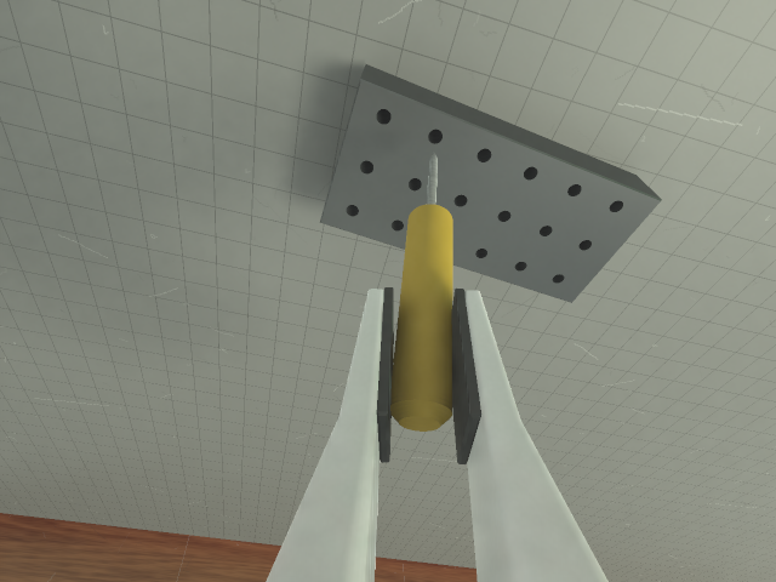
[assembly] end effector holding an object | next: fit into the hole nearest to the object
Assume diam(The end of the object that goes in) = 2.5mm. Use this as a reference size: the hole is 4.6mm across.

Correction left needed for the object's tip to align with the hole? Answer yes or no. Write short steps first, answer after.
Tip at x=434, y=152, hole at x=435, y=136
Gap along the axis ≈ 11.6 mm
Pushed straight in, it lands at x=432, y=138
Its miss has a component of 3.5 px left
Scale that way ≈ 3.21 px/mm
Offset = 3.5 / 3.21 = 1.1 mm
Final answer: No

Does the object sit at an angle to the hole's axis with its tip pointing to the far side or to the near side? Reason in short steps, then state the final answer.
Tip at x=434, y=152
50 mm back along its center line: x=426, y=285
If it were straight, that would be at x=446, y=248
The difference has a component of 37.3 px to the far side
At about 3.87 px/mm, that's 37.3 / 3.87 = 9.6 mm
Its back end leans asin(9.6 / 50) = 11° that way, so its tip points to the near side
Final answer: Near side

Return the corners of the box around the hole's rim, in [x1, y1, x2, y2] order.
[428, 129, 442, 143]

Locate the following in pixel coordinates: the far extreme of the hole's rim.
x=436, y=143

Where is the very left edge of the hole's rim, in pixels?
x=428, y=138

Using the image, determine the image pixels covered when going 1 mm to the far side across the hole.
3.2

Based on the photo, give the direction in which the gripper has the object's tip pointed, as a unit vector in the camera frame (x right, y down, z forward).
[0.09, -0.78, 0.62]

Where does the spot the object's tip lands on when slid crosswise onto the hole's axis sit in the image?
x=437, y=150
